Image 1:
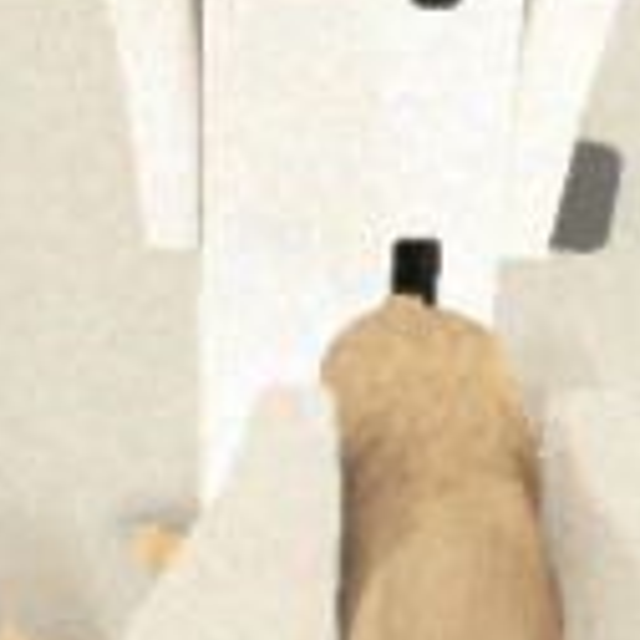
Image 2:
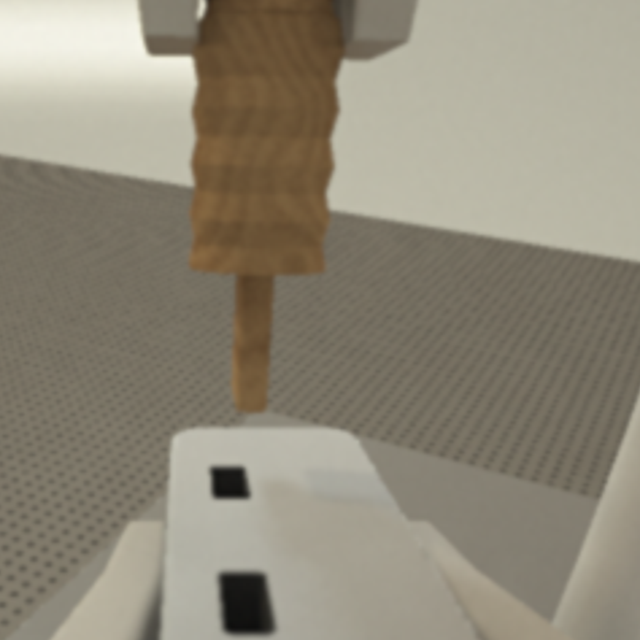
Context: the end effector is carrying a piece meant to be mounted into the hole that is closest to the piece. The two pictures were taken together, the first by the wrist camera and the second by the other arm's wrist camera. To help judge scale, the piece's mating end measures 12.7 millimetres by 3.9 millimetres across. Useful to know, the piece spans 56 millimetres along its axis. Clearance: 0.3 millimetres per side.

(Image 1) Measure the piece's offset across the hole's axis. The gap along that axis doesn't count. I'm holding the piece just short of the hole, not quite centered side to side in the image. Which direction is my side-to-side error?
Leftward.
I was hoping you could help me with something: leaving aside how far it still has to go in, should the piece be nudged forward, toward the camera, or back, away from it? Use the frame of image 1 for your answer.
forward
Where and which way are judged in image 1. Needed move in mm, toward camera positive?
1.2 mm
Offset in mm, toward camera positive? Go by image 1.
-1.2 mm
